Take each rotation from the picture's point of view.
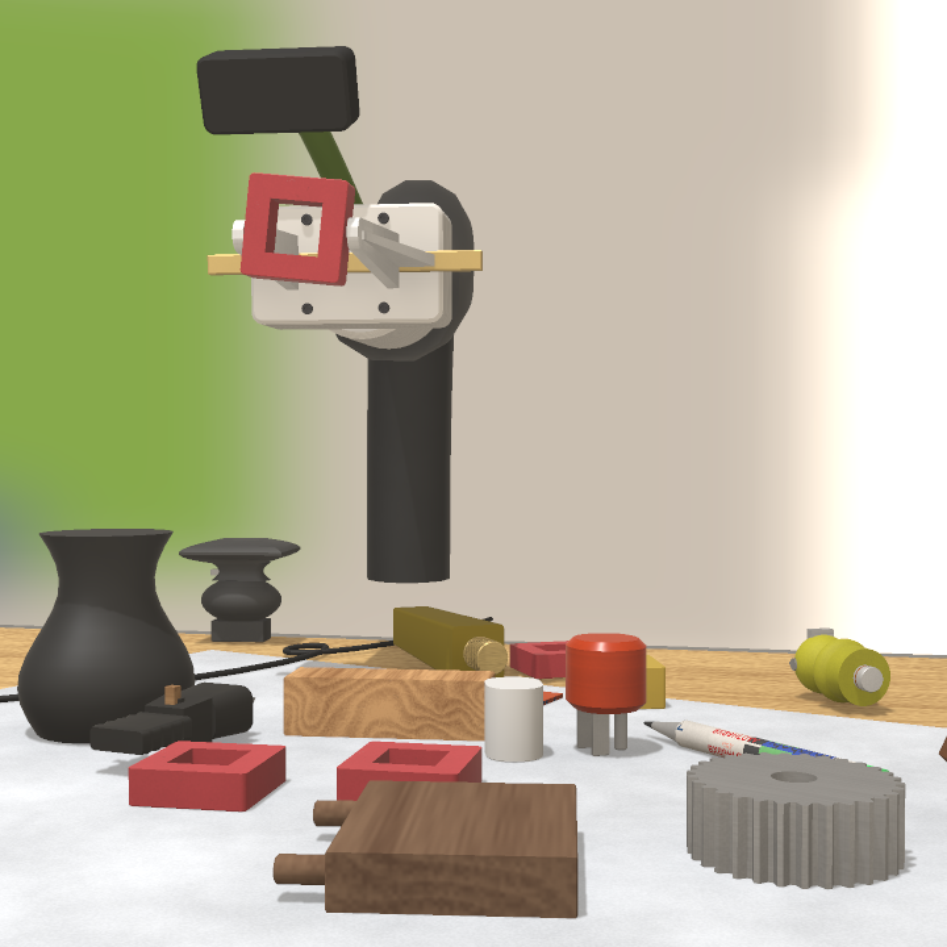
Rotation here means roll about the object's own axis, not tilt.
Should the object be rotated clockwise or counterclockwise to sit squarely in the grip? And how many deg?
Counterclockwise, 6 degrees

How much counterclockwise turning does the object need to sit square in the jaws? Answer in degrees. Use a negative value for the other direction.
6
